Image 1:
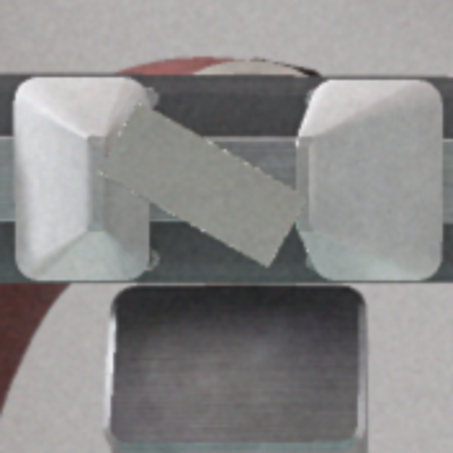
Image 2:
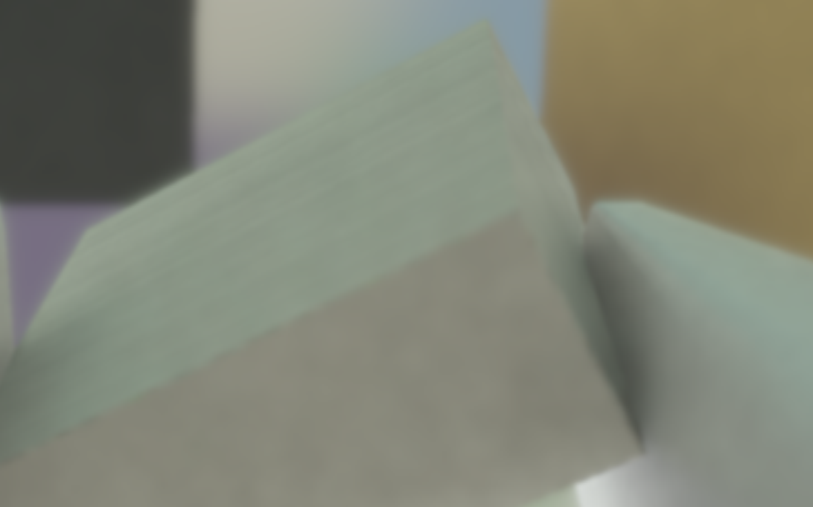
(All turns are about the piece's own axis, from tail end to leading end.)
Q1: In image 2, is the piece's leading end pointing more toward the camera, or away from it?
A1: away
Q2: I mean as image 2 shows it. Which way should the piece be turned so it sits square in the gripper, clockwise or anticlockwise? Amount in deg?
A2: clockwise, 29°
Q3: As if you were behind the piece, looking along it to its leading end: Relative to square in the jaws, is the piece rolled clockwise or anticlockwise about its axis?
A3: anticlockwise
